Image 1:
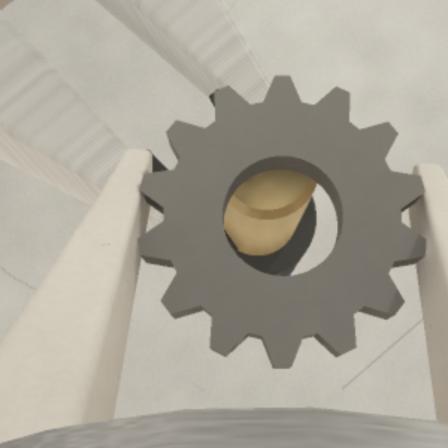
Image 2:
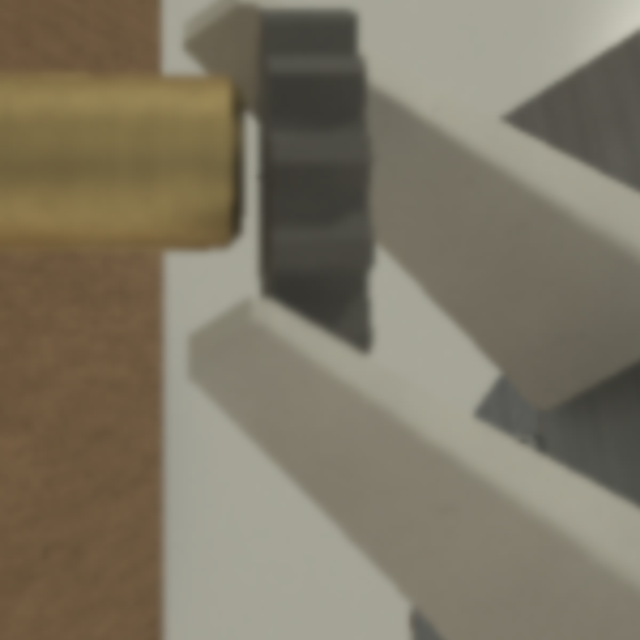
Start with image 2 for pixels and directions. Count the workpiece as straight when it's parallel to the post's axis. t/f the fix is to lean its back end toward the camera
false

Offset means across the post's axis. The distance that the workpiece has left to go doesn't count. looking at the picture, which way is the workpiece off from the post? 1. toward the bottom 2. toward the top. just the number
1

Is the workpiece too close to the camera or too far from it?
Too far

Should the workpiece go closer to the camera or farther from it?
Closer
